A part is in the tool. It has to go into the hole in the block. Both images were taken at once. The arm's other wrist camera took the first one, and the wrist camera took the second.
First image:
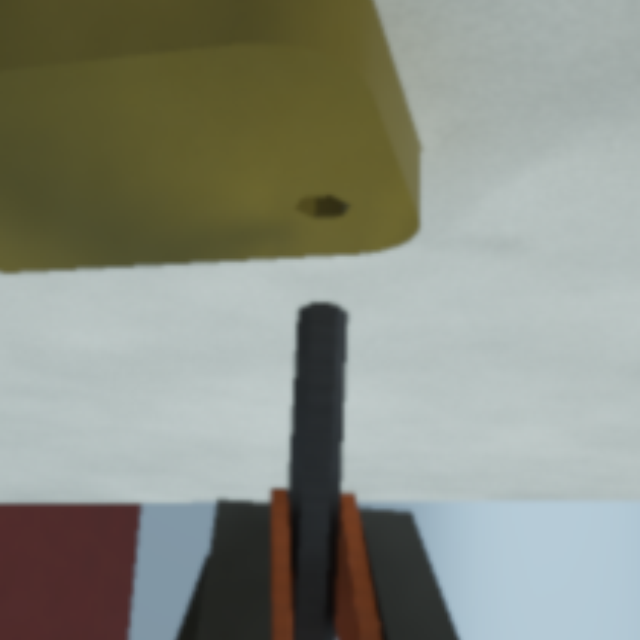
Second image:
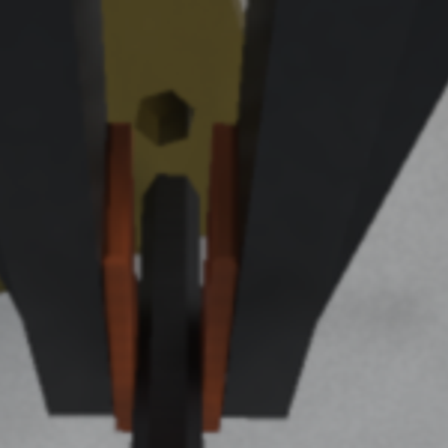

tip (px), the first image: (322, 308)
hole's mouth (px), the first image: (322, 207)
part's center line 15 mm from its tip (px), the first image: (315, 468)
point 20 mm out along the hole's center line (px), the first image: (312, 416)
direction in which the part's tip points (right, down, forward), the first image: [0.06, -0.95, 0.30]
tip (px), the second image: (171, 195)
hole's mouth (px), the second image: (164, 118)
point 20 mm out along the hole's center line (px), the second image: (161, 234)
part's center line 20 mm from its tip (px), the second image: (169, 326)
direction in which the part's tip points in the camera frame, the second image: [0.02, -0.62, 0.79]
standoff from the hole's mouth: 9.1 mm
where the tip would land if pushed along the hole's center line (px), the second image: (171, 145)
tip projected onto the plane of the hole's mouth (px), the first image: (327, 218)
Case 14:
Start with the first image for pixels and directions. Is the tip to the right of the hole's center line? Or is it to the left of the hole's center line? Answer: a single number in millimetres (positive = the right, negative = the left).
0.5
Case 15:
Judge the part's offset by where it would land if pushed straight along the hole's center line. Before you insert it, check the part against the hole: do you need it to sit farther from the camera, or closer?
Closer
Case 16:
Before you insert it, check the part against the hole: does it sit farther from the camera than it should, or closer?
Farther
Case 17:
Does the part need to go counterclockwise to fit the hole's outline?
Yes
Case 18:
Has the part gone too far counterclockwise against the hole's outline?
No
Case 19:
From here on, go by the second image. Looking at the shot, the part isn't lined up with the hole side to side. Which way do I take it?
Left
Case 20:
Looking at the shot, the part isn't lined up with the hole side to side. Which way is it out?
Right
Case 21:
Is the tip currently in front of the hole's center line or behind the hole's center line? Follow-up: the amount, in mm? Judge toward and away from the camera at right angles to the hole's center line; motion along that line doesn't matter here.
2.5 mm behind
